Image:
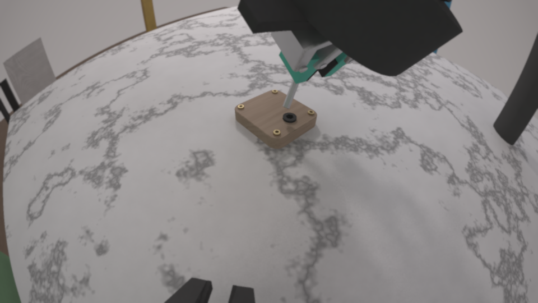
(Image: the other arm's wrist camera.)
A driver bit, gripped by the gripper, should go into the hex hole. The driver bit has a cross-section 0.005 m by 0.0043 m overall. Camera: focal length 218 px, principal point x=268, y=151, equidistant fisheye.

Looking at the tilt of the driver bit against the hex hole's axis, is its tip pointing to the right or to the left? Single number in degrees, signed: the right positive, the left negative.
-16.1
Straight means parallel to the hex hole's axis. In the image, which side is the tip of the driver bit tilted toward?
Left
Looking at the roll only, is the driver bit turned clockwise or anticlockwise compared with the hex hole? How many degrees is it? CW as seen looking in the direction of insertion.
Unclear from this view: probably between 18.0° clockwise and 37.0° anticlockwise. I'd look again from closer, or from another side.
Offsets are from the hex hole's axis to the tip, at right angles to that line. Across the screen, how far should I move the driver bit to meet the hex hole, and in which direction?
3 mm to the right
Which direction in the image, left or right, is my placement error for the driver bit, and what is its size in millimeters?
Left, 3 mm
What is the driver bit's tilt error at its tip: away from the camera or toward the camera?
The tip is off by 31.3° toward the camera.
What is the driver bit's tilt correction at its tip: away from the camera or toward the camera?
The tip needs 31.3° away from the camera.
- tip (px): x=285, y=107
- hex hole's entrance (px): x=289, y=116
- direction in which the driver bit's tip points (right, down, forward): [-0.35, 0.90, 0.26]
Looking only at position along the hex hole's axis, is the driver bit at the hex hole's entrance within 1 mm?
no
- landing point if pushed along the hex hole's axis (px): x=285, y=116
